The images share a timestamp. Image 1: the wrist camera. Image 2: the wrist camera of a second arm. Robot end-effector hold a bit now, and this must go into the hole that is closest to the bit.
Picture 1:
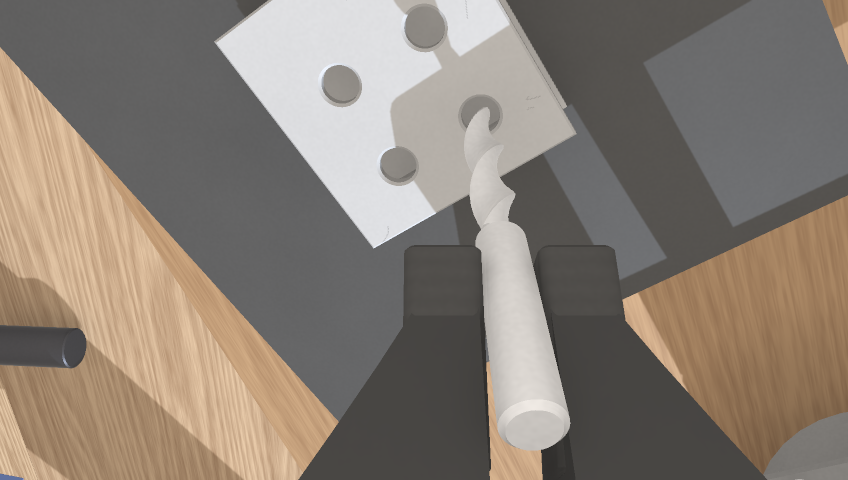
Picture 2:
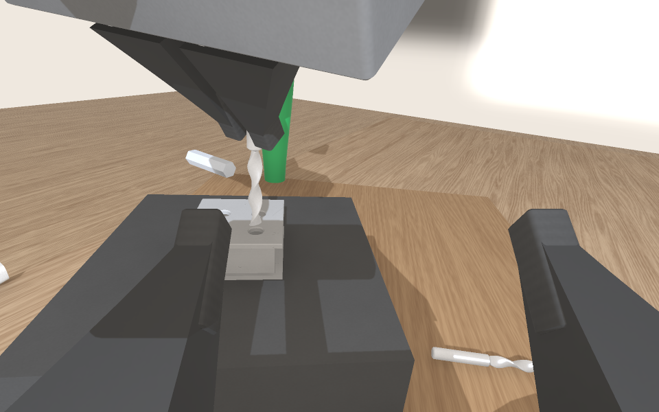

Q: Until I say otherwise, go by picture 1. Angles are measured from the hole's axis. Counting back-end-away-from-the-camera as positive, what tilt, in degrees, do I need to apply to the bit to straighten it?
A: -4 degrees
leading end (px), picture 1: (479, 123)
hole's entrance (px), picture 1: (480, 116)
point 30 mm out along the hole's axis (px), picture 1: (477, 181)
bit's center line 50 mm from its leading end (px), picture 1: (511, 299)
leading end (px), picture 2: (255, 223)
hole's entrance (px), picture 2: (255, 230)
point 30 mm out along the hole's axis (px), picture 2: (254, 171)
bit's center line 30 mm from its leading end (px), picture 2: (254, 165)
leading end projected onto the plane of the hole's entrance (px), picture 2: (255, 230)
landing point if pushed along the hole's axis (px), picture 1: (479, 116)

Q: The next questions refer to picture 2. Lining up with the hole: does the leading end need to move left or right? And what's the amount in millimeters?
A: 0 mm

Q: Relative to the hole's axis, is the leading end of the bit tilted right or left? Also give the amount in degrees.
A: left, 1°

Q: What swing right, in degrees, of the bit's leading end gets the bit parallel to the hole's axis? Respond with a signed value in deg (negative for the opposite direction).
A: 1
